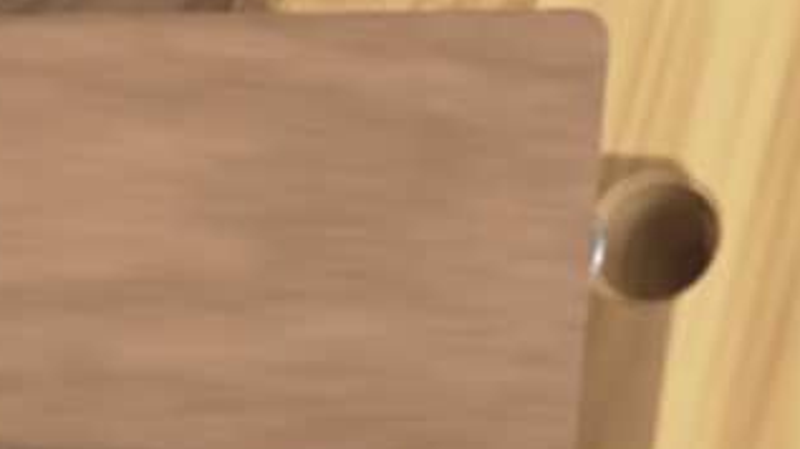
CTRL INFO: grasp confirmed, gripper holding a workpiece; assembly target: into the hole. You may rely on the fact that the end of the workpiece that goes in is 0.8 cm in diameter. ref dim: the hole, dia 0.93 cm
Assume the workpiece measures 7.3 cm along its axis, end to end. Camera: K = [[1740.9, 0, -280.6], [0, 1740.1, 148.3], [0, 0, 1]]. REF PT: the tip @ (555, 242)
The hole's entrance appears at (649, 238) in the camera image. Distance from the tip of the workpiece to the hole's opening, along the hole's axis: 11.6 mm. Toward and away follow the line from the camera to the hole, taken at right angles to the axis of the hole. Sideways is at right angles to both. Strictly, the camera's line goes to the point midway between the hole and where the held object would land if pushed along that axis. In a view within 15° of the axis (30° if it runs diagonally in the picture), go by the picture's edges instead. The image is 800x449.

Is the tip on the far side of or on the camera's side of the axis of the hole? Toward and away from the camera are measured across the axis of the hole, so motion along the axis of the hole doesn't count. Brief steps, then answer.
Tip at (555, 242), hole at (649, 238)
Gap along the axis ≈ 11.6 mm
Pushed straight in, it lands at (652, 290)
Its miss has a component of 30.2 px towards the camera
Scale that way ≈ 12.31 px/mm
Offset = 30.2 / 12.31 = 2.5 mm
Answer: camera's side
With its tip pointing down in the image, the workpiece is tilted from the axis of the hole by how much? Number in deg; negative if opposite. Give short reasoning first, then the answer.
Tip at (555, 242)
30 mm back along its center line: (240, 229)
If it were straight, that would be at (260, 97)
The difference has a component of 125.6 px down in the image
At about 16.26 px/mm, that's 125.6 / 16.26 = 7.7 mm
Its rear end leans asin(7.7 / 30) = 15° that way, so its tip points up in the image
Answer: -15
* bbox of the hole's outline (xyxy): [590, 178, 711, 298]
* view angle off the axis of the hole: 36°
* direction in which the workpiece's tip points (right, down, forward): [0.88, 0.05, 0.48]
